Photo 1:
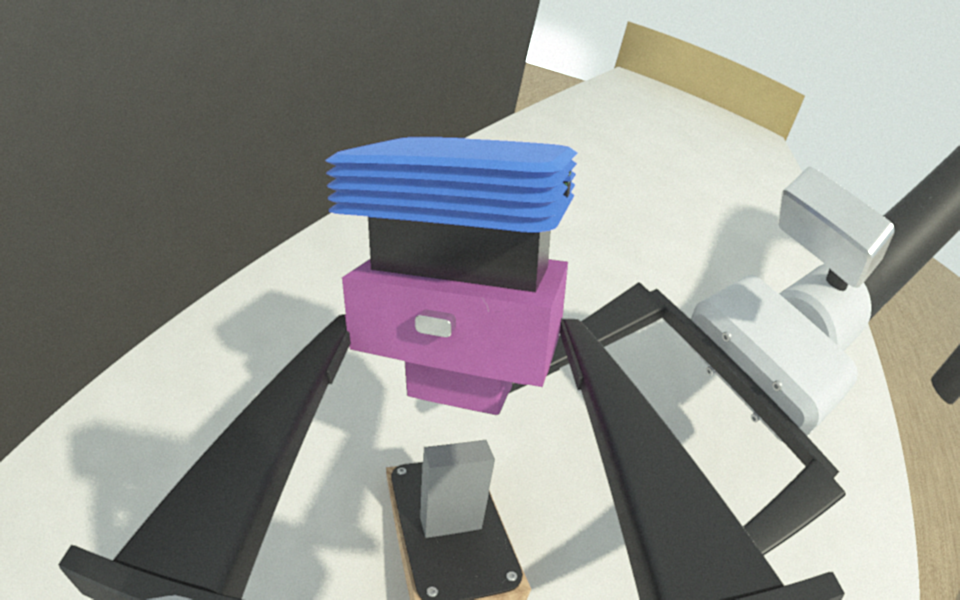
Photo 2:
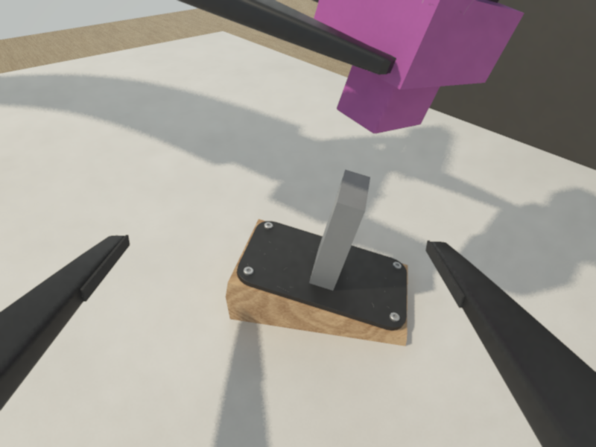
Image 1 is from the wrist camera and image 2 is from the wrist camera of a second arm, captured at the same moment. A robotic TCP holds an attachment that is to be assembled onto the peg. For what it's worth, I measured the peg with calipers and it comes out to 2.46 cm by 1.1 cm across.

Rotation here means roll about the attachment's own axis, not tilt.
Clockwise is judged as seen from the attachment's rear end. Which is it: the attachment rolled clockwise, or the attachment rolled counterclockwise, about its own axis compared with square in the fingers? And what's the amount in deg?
Clockwise, 17°
